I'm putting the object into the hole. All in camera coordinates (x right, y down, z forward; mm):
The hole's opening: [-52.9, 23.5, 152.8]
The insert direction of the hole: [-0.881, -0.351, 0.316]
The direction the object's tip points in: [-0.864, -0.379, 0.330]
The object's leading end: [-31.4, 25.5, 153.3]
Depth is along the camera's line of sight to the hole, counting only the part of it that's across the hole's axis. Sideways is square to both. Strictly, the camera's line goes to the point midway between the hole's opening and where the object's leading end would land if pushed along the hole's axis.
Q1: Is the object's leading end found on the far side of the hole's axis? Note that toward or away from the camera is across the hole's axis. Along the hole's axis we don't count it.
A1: yes
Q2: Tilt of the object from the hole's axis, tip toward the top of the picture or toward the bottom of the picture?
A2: up
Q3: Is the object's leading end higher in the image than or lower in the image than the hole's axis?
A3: higher
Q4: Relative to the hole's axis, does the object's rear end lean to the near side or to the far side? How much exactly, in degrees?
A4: 0 deg
